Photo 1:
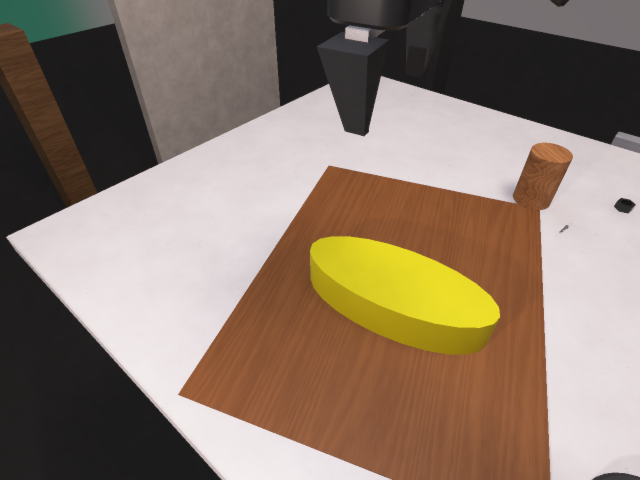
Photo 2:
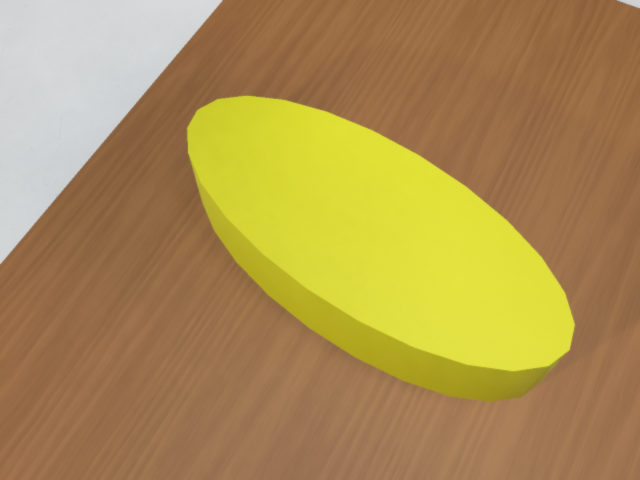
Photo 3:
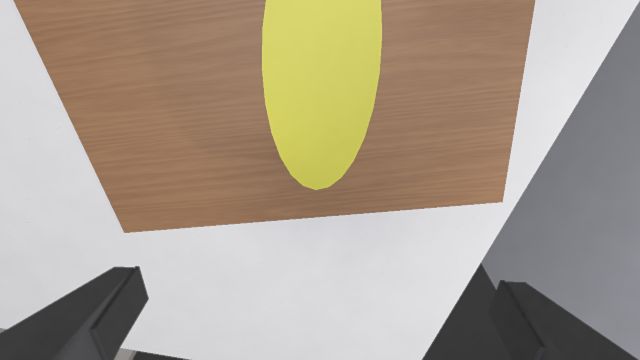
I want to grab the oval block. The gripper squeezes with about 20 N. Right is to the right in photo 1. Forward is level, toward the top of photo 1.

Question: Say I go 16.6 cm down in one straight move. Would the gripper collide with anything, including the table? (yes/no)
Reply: no
